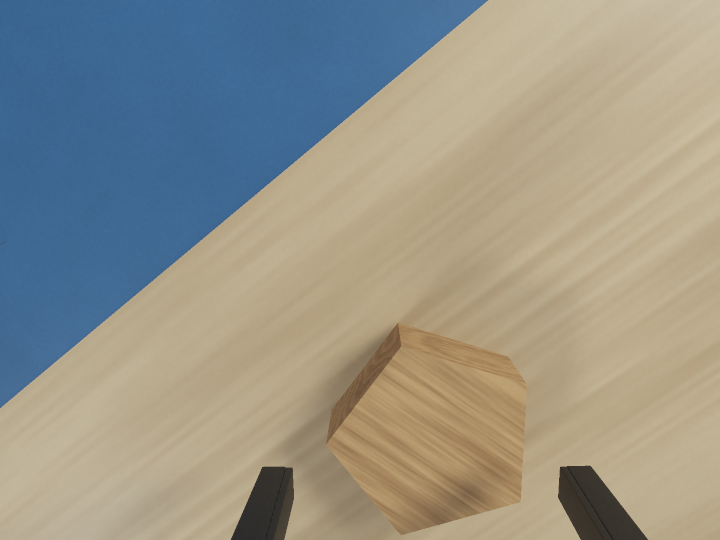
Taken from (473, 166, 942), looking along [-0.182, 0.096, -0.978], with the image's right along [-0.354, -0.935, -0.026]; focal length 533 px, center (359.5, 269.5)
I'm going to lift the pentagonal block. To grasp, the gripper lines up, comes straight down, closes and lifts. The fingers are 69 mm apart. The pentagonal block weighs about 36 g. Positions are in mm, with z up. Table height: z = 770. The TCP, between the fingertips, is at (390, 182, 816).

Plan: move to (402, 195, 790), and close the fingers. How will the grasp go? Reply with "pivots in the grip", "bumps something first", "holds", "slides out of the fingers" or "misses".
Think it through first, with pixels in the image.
Open fingertips: (254, 413) and (478, 411)
Their height above the table: 20 mm
Way in: a finger hits the pentagonal block at (482, 403).
Answer: bumps something first

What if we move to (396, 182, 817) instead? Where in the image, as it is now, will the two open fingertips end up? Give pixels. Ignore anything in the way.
(284, 466) and (553, 466)

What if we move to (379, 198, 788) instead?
(274, 472) and (489, 472)

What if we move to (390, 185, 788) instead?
(299, 432) and (520, 431)
